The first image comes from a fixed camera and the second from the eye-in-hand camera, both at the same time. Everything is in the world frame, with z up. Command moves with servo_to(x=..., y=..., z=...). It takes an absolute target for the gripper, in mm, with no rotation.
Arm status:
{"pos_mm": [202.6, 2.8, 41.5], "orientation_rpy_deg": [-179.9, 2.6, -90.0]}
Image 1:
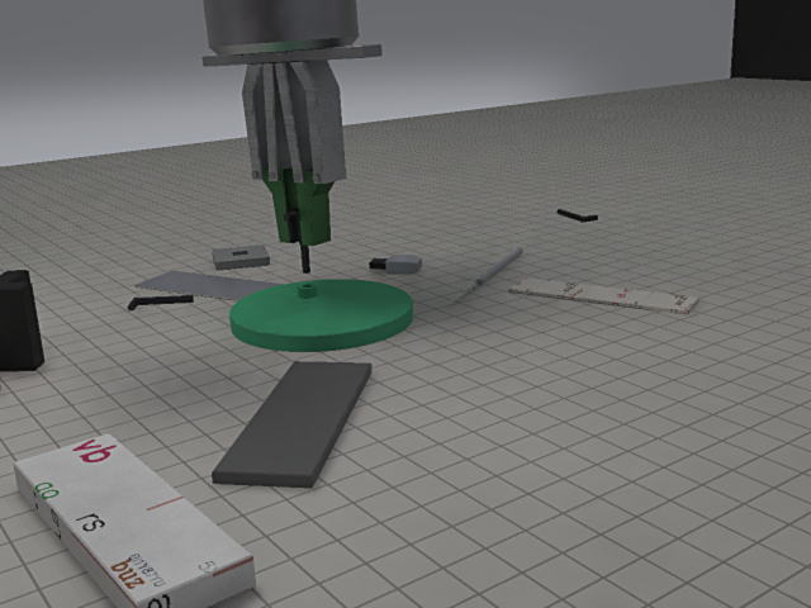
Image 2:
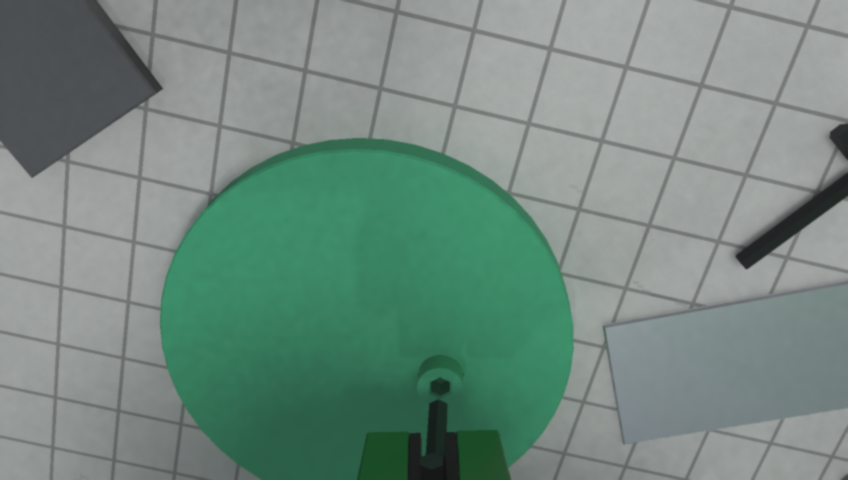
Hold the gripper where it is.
servo_to(x=202.6, y=2.8, z=41.5)
